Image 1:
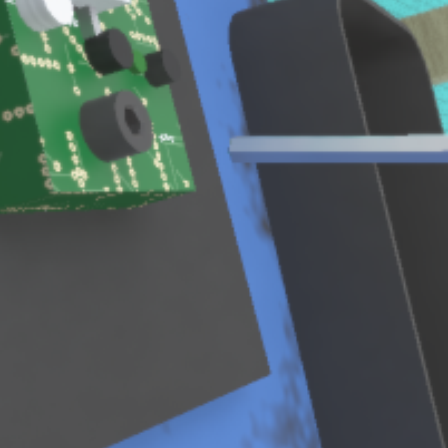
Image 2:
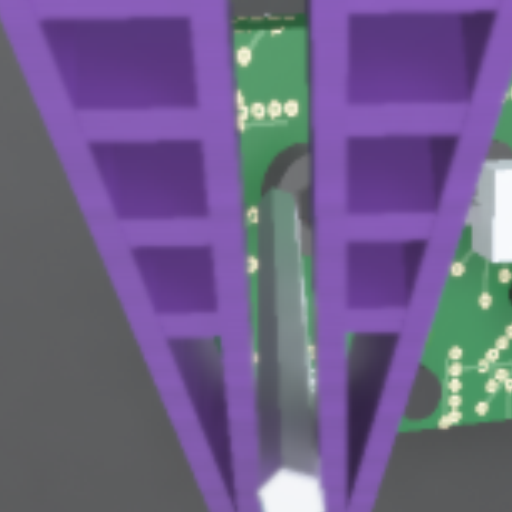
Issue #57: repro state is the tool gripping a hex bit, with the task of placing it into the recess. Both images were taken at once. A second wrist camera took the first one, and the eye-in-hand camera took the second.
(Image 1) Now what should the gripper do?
Tilt the hex bit's back end 15° up in the image, pivoting on its tip. Turn it 12° clockwise, as seen from its back end. Move the hex bit 9 mm up in the image and 5 mm away from the camera. Then push it straight in.
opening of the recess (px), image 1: [134, 120]
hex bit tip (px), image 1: [233, 149]
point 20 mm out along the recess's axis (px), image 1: [246, 88]
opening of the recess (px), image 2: [320, 205]
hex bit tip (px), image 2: [277, 210]
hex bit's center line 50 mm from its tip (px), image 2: [284, 349]
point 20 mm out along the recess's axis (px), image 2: [373, 241]
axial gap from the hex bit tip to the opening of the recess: 17 mm
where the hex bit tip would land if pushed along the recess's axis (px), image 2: [238, 182]
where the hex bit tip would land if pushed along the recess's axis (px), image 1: [139, 176]

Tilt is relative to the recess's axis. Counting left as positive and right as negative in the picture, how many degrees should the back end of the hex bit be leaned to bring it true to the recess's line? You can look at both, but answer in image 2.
-15°

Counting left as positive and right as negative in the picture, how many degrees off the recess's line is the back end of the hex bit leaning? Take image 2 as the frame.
15°
